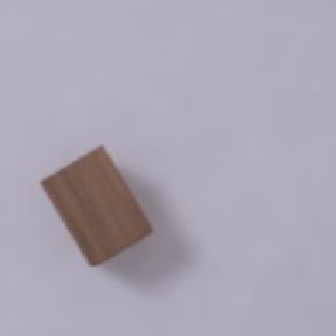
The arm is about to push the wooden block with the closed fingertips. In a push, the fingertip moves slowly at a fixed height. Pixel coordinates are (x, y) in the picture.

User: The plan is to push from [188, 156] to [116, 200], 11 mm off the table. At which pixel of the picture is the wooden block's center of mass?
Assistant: [99, 209]

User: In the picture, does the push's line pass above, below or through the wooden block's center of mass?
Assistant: Through it

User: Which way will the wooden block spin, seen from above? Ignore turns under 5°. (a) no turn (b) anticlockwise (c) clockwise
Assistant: a
